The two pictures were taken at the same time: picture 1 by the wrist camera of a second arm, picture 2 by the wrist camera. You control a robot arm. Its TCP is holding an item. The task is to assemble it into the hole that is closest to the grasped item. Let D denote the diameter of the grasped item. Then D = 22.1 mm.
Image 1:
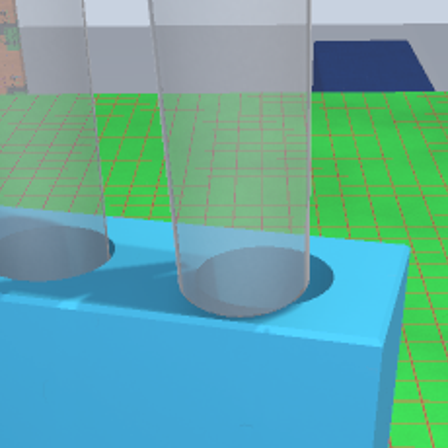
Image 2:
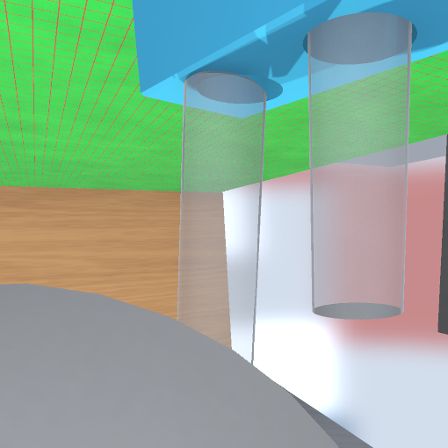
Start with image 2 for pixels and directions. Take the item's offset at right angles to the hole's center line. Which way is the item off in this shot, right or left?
It's off to the left.

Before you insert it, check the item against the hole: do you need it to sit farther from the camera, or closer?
Farther

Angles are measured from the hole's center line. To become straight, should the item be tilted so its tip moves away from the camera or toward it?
It should be tilted so its tip moves toward the camera.

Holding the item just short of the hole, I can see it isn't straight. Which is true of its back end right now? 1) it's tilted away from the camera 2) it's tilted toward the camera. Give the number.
2

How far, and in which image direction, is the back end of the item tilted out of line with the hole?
5° to the left

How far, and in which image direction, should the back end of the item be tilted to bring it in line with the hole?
5° to the right

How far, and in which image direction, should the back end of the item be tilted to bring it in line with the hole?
5° to the right
